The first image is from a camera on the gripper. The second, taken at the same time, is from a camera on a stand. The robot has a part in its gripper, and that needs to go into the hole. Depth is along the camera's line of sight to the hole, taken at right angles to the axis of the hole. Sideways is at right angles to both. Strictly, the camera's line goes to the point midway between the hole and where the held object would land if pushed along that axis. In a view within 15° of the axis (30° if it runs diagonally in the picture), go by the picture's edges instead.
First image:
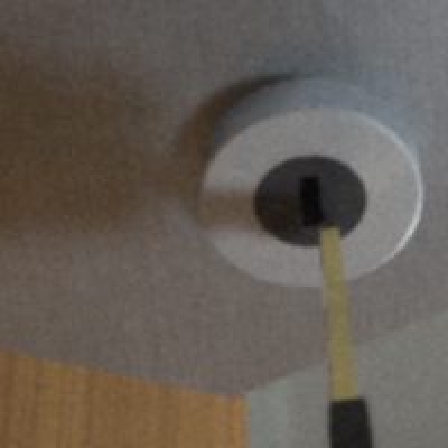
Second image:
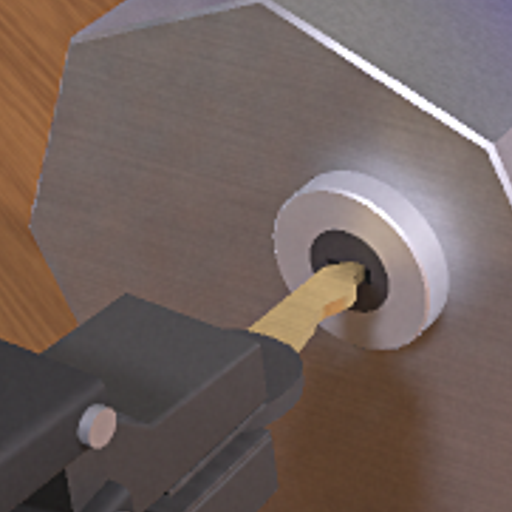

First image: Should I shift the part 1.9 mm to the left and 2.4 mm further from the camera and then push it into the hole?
Not yet. That move goes the wrong way. Tilt the part's rear end 4° to the left, pivoting on its tip. Twist it 3° anticlockwise, as seen from its rear end. Move the part 1.9 mm to the left and 2.4 mm nearer to the camera. Then slide it straight in.
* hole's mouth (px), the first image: (310, 201)
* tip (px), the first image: (327, 229)
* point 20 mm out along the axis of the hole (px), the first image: (308, 378)
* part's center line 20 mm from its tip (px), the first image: (344, 417)
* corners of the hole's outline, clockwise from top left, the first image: (297, 177), (318, 175), (323, 225), (302, 227)
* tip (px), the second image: (357, 270)
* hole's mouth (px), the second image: (349, 271)
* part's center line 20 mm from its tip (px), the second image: (271, 342)
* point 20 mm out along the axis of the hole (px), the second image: (259, 349)
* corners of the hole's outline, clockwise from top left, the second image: (326, 257), (370, 269), (371, 284), (328, 272)
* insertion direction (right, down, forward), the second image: [0.45, -0.47, 0.76]
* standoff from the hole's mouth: 1.4 mm
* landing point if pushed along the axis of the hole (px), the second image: (363, 264)
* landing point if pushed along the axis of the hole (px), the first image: (327, 218)
